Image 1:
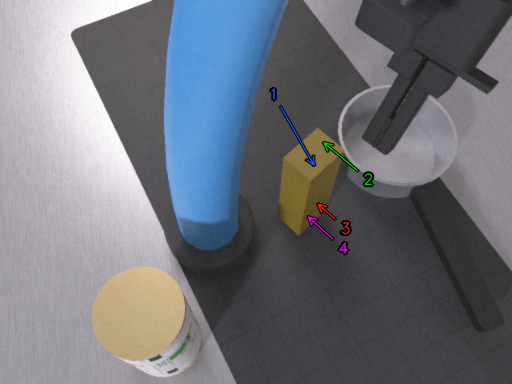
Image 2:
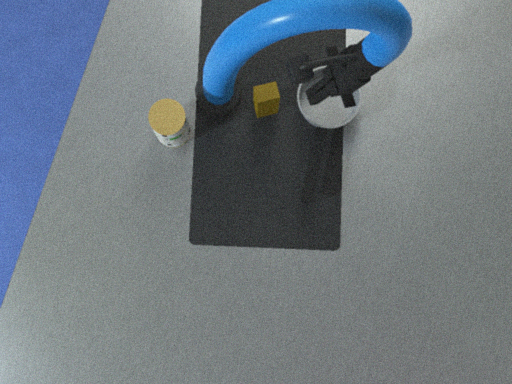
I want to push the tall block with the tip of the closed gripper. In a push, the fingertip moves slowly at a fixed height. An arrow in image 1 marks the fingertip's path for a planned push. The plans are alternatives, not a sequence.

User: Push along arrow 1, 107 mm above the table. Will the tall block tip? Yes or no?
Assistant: Yes

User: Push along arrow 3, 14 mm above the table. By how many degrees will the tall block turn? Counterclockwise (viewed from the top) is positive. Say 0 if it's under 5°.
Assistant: 36
